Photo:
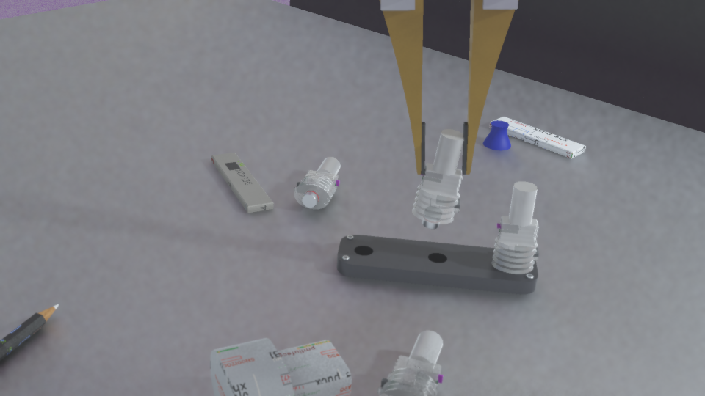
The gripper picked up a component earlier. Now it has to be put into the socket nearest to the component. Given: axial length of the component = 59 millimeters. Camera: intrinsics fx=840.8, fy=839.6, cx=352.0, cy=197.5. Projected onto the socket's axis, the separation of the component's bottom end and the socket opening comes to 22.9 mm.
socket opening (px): (437, 257)
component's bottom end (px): (430, 224)
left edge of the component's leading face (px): (422, 222)
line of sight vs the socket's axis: 59°
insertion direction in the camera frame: [-0.05, 0.89, 0.46]
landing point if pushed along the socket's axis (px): (426, 257)
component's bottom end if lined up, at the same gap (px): (441, 224)

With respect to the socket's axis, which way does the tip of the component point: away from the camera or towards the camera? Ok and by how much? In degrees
1° away

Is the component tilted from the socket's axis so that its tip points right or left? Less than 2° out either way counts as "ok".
left

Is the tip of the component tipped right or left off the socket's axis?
left

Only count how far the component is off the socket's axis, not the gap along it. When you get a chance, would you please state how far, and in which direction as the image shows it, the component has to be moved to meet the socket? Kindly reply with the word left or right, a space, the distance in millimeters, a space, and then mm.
right 6.5 mm

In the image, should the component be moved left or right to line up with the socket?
Right
